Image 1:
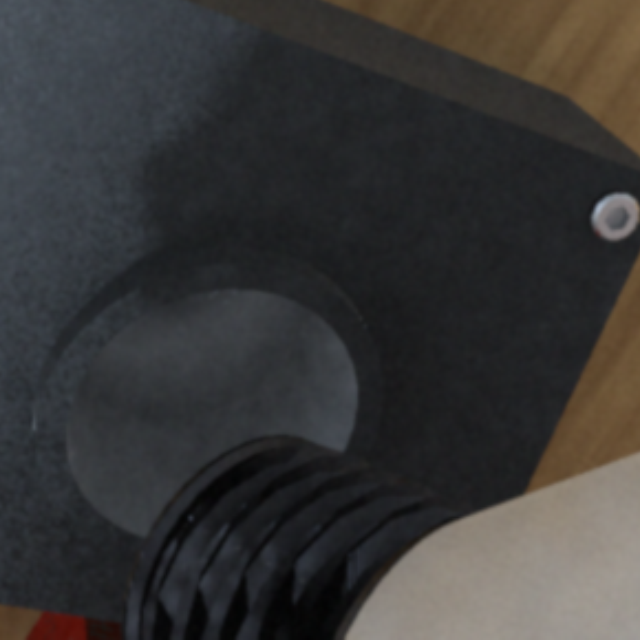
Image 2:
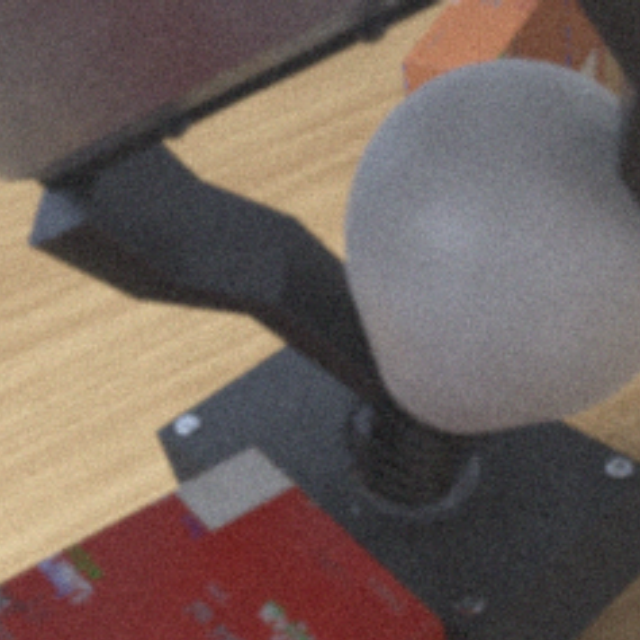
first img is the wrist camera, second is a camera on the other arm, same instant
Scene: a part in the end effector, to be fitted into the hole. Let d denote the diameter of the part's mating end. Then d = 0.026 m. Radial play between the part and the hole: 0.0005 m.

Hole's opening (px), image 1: [217, 418]
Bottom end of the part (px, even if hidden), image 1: [239, 567]
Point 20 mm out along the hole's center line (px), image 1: [250, 529]
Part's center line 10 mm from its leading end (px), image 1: [312, 605]
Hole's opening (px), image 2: [418, 472]
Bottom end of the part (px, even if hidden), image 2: [397, 460]
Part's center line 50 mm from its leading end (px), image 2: [496, 290]
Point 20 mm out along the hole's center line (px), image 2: [405, 402]
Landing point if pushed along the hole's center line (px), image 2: [405, 500]
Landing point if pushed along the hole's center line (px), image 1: [221, 500]
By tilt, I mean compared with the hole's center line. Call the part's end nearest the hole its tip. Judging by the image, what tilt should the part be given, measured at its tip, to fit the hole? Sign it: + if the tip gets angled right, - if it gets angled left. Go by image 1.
29°
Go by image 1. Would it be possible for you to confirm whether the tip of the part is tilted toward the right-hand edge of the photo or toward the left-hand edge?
It is tilted toward the left-hand edge.
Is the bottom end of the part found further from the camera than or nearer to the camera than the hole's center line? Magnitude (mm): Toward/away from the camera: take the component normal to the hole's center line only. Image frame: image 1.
Further, 8.8 mm
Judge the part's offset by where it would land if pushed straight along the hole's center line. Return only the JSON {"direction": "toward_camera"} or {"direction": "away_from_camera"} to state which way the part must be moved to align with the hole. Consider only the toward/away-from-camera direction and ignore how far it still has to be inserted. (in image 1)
{"direction": "toward_camera"}
